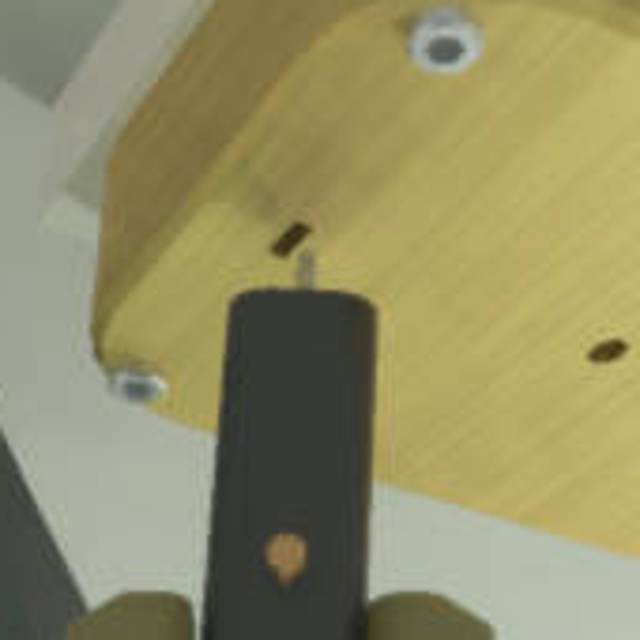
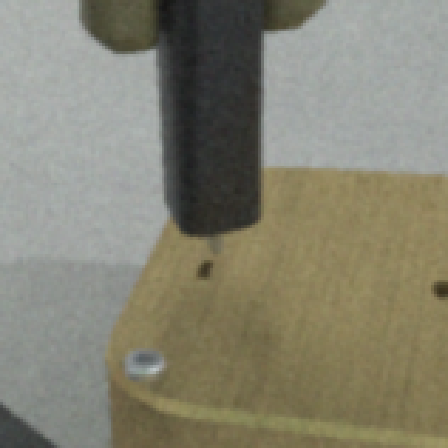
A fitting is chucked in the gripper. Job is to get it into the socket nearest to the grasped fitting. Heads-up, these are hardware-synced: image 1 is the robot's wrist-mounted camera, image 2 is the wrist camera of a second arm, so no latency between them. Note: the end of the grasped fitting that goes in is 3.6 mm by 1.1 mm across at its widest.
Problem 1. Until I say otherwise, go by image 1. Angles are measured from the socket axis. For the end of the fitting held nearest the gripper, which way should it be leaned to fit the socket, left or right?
right

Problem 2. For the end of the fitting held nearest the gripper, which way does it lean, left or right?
left

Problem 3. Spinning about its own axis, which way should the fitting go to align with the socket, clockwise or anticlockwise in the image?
It should go clockwise.

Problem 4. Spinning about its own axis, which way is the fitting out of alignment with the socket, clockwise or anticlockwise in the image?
It's out anticlockwise.

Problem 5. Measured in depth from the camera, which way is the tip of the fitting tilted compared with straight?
Toward the camera

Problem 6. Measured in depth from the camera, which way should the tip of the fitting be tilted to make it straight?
Away from the camera

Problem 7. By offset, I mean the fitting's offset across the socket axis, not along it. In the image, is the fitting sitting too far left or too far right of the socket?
Right

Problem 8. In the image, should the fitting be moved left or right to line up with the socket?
Left
